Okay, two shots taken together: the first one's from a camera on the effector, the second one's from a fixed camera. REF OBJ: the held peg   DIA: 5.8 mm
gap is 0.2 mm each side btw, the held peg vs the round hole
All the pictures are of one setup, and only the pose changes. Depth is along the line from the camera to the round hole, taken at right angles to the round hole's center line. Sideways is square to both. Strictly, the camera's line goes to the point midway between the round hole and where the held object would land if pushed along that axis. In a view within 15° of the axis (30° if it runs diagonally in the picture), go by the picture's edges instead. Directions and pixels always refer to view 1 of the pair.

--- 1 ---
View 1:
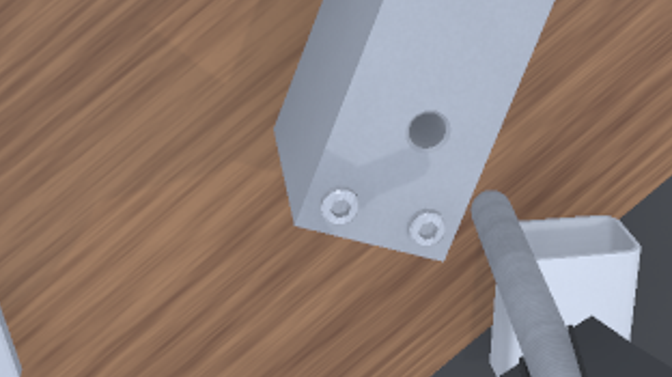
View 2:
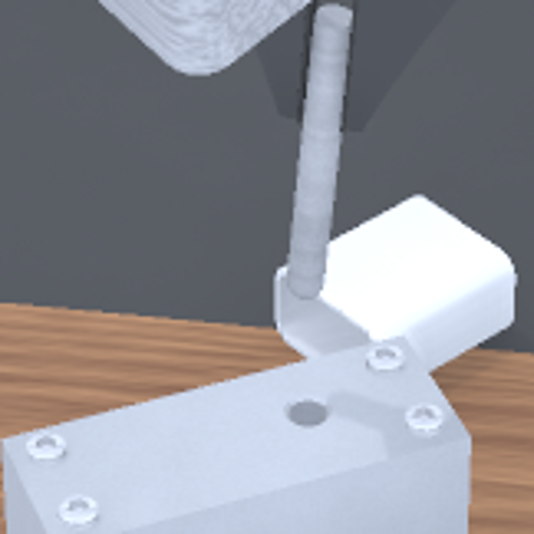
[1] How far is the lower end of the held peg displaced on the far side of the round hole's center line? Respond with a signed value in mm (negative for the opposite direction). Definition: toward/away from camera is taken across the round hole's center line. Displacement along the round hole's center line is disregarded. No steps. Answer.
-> 5
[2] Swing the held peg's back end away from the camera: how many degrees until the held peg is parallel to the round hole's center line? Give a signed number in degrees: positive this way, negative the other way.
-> 0
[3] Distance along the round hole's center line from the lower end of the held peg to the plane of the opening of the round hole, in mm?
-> 18 mm

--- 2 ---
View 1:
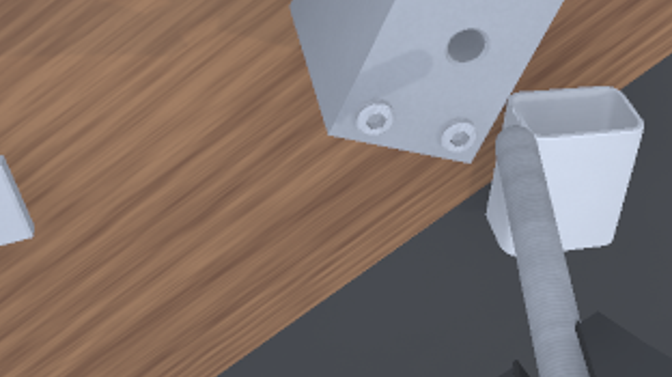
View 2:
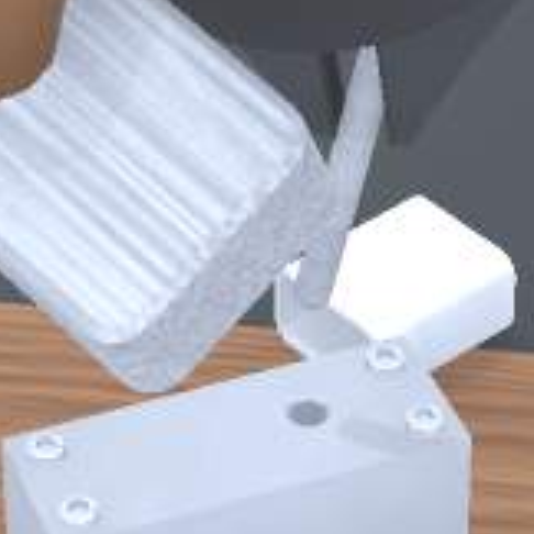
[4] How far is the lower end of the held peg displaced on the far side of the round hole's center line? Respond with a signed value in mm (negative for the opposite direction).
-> 0
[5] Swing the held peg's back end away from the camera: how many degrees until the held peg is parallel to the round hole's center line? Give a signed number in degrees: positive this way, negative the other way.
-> -2
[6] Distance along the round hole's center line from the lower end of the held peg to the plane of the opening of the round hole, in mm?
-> 21 mm

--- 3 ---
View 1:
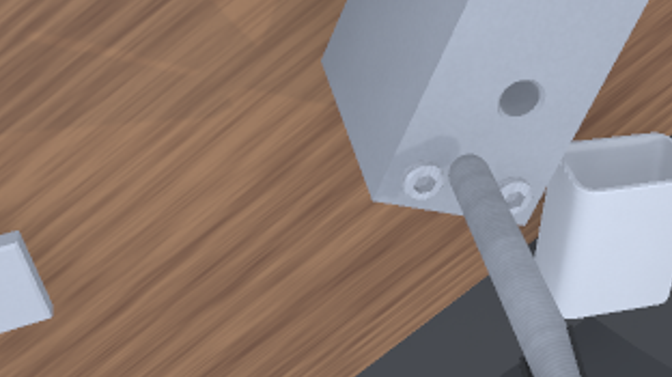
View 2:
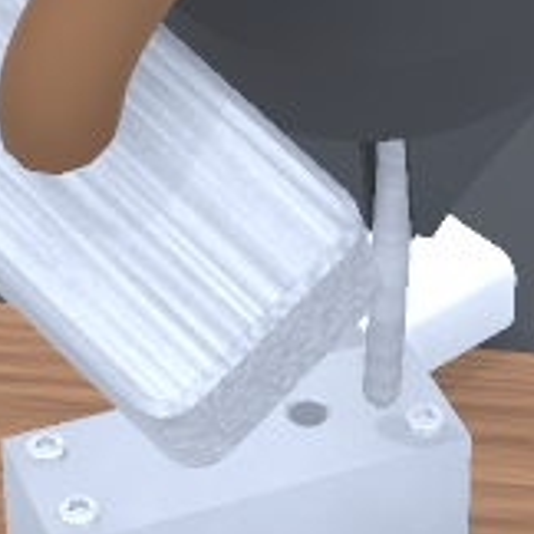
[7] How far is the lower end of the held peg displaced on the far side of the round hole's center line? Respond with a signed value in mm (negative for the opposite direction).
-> 1
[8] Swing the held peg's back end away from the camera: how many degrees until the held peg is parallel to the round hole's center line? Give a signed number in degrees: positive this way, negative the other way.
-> -2
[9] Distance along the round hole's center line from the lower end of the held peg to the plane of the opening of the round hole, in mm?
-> 4 mm
